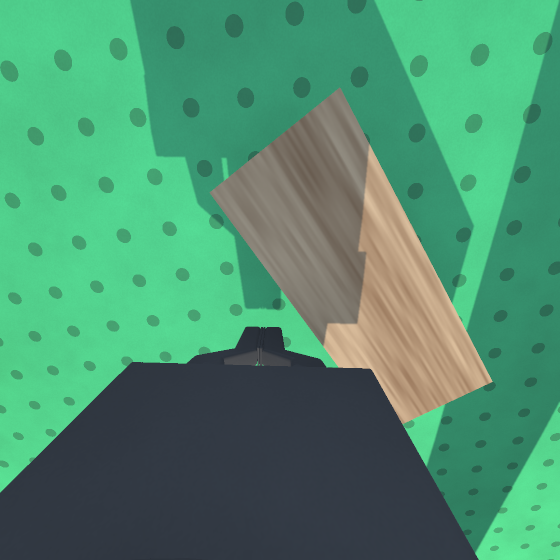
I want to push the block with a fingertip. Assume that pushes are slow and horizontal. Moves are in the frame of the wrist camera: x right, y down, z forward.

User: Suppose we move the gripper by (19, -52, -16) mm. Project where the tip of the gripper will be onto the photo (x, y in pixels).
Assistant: (295, 244)

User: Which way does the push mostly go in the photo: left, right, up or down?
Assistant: up

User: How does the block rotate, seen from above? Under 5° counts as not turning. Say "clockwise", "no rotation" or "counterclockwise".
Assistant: clockwise

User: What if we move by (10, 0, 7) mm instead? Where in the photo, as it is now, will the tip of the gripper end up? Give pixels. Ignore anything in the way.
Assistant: (279, 331)

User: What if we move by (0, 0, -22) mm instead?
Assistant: (259, 345)
